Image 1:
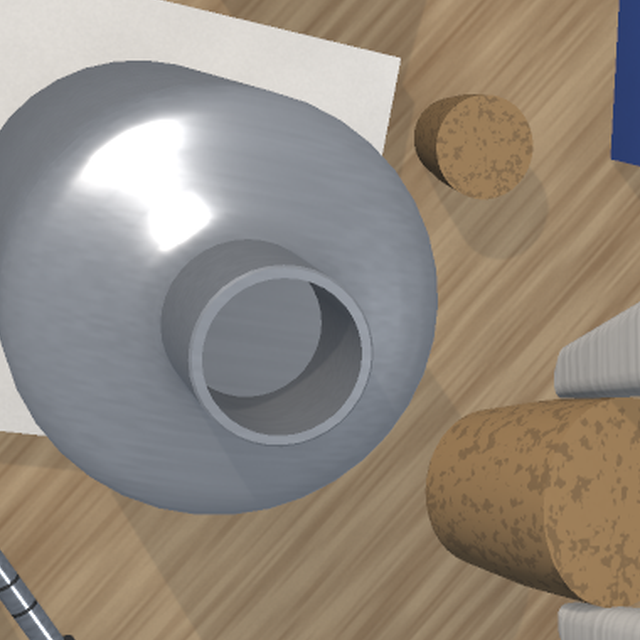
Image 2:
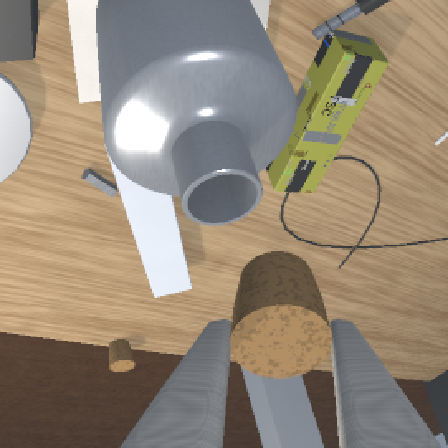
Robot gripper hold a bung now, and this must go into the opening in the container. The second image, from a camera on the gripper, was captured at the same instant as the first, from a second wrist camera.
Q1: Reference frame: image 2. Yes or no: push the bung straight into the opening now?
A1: No. Swing the bung's back end 9° right and 20° away from the camera, pivoting on its leading end. Move the bung 8.0 mm left and 14.1 mm away from the camera. Then push it straight in.

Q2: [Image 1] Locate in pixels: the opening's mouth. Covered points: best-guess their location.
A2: (283, 357)

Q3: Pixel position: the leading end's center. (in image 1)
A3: (487, 487)

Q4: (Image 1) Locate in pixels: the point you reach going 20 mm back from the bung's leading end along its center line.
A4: (601, 500)

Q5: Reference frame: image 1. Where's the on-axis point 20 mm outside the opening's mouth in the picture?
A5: (319, 391)

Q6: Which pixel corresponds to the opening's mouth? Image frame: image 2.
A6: (222, 199)

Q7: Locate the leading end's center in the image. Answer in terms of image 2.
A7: (276, 281)

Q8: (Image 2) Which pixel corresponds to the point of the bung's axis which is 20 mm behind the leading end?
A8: (280, 333)

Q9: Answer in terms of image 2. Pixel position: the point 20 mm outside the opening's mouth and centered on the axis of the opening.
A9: (236, 246)

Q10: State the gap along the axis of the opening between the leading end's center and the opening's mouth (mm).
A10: 44.6 mm

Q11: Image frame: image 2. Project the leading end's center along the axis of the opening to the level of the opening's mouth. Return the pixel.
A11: (238, 163)

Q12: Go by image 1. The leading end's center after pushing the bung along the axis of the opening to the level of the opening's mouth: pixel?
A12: (381, 398)

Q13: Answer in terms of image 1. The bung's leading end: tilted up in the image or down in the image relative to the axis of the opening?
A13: Down

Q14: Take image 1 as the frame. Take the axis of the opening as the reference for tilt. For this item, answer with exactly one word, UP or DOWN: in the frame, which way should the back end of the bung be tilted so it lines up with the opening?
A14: DOWN

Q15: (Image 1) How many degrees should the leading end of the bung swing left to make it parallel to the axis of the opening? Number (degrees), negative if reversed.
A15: -20
